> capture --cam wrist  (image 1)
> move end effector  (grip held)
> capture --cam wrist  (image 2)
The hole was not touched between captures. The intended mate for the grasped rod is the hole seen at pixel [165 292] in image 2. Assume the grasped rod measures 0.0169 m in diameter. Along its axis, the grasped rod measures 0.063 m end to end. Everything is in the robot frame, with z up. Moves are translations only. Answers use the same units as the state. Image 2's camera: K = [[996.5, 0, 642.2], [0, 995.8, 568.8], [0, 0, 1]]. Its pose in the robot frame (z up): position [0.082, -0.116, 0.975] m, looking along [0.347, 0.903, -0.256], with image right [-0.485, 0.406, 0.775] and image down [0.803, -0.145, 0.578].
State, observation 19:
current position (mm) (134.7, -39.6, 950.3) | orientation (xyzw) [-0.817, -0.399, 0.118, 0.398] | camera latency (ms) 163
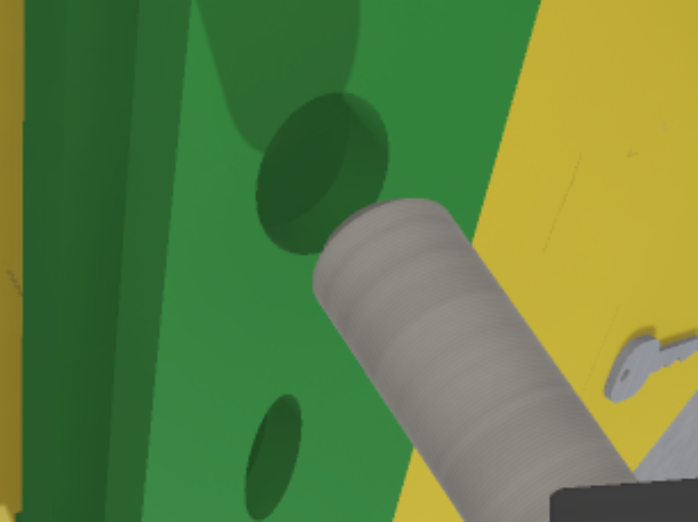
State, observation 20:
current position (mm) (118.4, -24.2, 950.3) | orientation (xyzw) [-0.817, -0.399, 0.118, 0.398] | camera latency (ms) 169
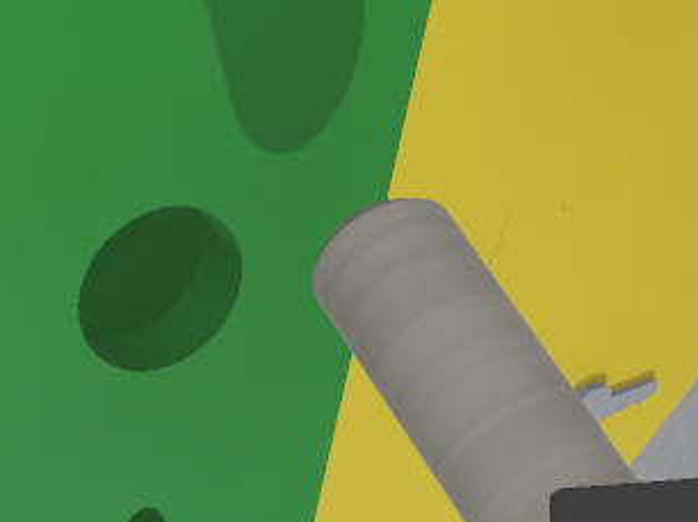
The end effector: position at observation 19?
(134.7, -39.6, 950.3)

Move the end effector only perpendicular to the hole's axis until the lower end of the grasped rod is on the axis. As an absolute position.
(132.3, -36.8, 950.3)
